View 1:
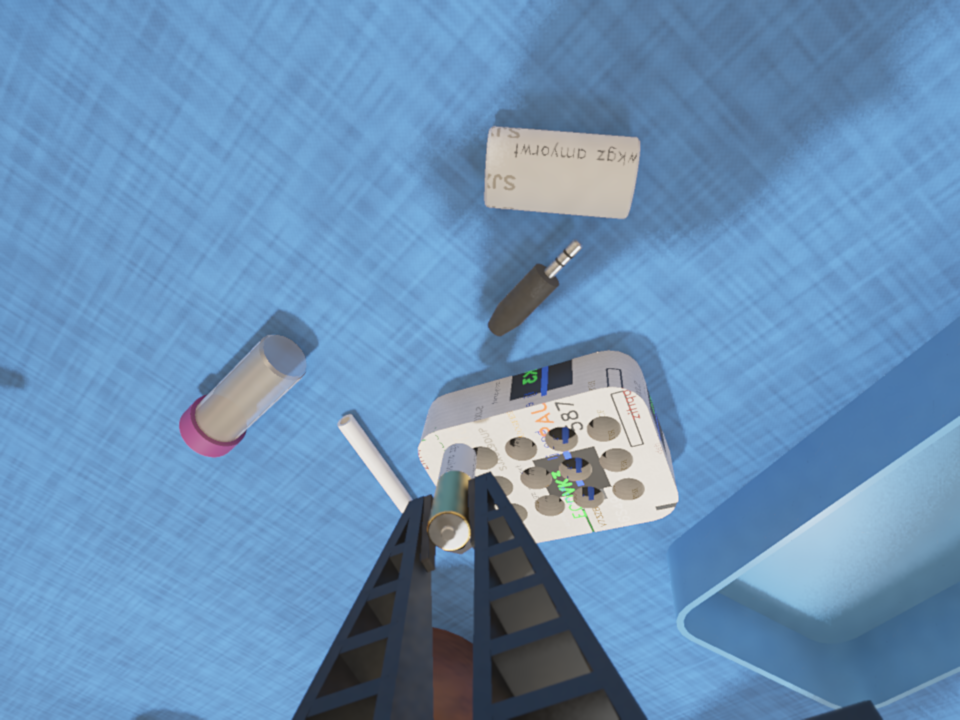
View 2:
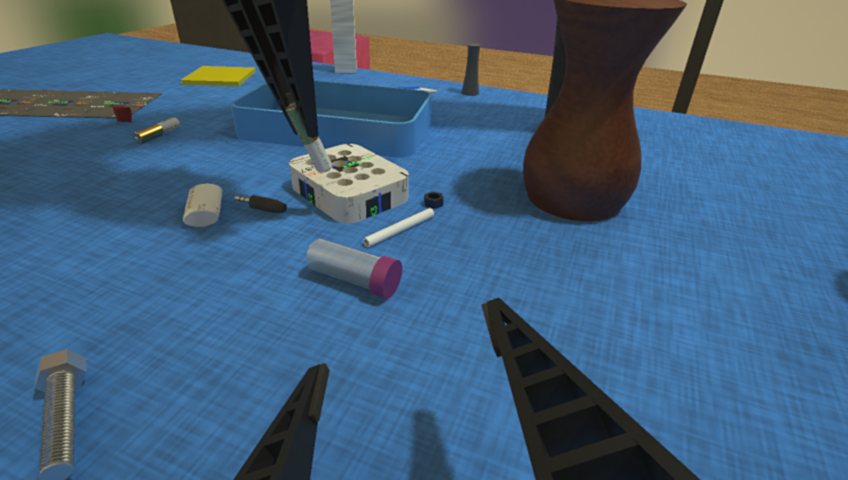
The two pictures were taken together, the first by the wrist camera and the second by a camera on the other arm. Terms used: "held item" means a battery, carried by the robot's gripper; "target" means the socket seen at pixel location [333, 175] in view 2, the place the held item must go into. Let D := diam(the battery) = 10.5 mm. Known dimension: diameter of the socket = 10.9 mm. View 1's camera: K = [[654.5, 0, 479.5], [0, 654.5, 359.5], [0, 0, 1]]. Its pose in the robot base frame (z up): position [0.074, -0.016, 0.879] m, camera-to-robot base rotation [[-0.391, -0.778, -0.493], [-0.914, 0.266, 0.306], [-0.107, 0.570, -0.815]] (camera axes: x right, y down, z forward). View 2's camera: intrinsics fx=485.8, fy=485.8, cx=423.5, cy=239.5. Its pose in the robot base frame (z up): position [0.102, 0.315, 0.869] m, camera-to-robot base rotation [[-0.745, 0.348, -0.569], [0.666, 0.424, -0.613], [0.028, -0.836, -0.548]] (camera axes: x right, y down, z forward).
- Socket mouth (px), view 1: (521, 448)
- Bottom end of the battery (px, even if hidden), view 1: (459, 458)
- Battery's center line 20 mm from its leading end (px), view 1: (455, 487)
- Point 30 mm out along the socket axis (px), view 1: (515, 519)
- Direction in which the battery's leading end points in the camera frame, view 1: [0.03, -0.26, 0.97]
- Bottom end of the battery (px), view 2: (325, 168)
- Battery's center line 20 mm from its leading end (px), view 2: (311, 140)
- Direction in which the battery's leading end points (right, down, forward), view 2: [0.32, 0.77, 0.55]
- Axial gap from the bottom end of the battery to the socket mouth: 14.7 mm
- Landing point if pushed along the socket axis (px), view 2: (326, 188)
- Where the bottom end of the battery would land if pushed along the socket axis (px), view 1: (465, 426)
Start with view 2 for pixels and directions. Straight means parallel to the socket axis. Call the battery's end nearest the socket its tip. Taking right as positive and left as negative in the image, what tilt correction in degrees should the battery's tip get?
-20.3°
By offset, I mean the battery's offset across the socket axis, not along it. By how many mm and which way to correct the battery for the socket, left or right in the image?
5.4 mm right
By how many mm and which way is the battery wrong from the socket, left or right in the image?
5.4 mm left
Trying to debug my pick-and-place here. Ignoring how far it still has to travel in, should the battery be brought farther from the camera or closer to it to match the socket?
Farther
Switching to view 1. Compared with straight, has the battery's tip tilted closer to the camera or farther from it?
Farther from the camera.
